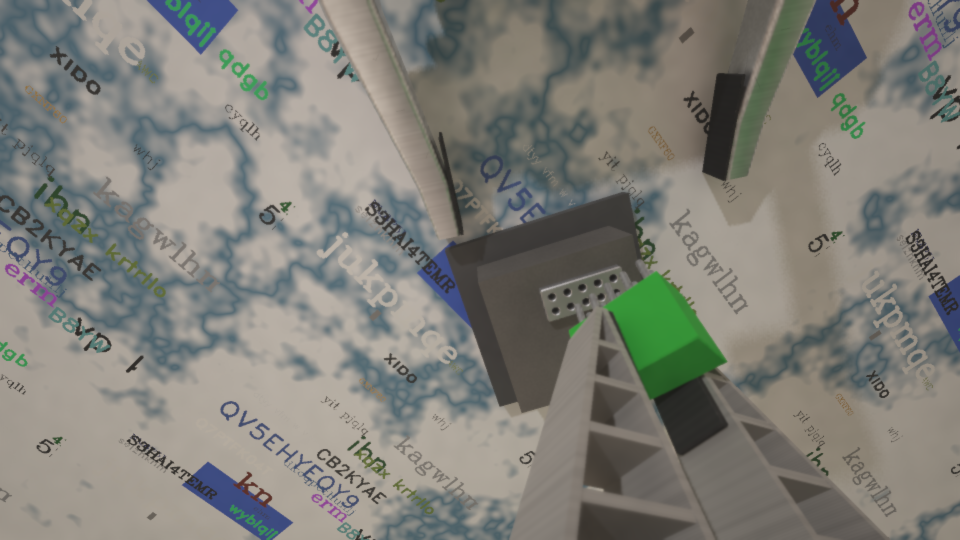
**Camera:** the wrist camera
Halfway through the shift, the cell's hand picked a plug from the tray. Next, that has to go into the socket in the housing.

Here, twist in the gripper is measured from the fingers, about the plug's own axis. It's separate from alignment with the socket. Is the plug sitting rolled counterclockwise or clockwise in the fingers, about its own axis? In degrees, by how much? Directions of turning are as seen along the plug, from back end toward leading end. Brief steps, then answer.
Across its leading end, its midline runs from (581, 312) to (647, 265)
Square in the fingers, that would run from (590, 317) to (637, 259)
So it's rolled about 19° clockwise
Answer: 19° clockwise

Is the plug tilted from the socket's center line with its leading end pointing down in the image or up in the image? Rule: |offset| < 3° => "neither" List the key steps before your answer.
Leading end at (612, 290)
20 mm back along its center line: (637, 346)
If it were straight, that would be at (648, 319)
The difference has a component of 30.0 px down in the image
At about 4.11 px/mm, that's 30.0 / 4.11 = 7.3 mm
Its back end leans asin(7.3 / 20) = 21° that way, so its leading end points up in the image
Answer: Up

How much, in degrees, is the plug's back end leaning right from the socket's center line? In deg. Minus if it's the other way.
-3

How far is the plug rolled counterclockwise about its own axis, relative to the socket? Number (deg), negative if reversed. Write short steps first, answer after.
Across its leading end, its midline runs from (581, 312) to (647, 265)
Matched to the socket, that would run from (572, 298) to (655, 281)
So it's rolled about 32° counterclockwise
Answer: 32

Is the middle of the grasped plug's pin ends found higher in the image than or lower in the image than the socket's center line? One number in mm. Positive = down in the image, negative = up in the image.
-6.8

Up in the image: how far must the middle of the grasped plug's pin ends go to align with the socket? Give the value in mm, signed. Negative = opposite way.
-6.8

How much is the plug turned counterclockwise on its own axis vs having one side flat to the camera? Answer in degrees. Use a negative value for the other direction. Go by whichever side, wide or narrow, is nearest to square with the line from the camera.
20
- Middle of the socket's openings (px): (584, 295)
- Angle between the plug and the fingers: 0°
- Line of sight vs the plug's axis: 44°
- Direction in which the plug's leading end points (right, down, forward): [0.02, -0.60, 0.80]
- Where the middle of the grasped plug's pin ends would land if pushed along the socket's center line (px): (593, 274)
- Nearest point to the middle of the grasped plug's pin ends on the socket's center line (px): (601, 313)
